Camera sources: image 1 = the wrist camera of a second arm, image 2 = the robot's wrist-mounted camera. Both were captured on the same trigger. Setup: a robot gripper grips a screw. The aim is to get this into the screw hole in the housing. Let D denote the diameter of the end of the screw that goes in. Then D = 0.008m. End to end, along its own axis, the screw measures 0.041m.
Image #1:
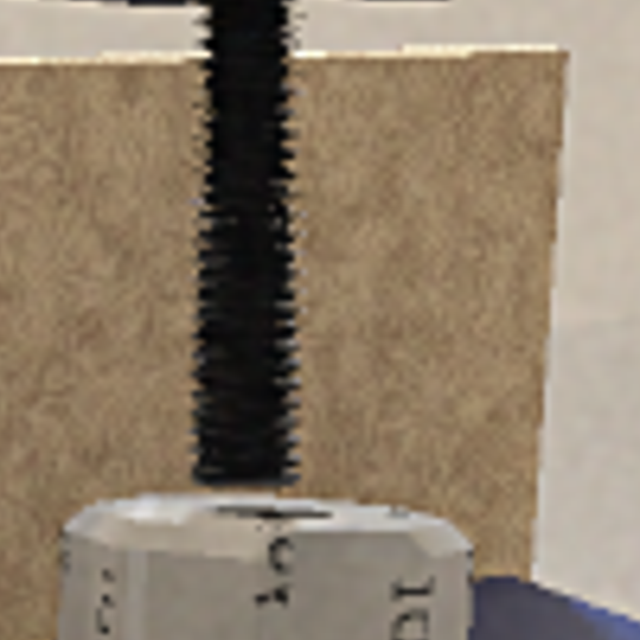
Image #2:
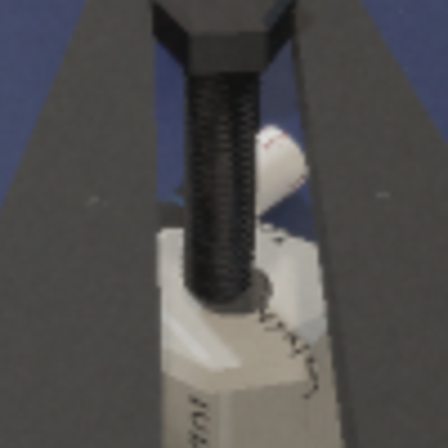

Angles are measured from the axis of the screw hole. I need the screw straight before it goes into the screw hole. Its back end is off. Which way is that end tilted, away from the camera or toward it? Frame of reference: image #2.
Toward the camera.
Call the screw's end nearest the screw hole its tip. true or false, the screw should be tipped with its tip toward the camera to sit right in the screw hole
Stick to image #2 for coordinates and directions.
true
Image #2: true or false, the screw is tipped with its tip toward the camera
false
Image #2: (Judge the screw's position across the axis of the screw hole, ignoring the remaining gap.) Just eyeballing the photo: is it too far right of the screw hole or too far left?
It's too far left.
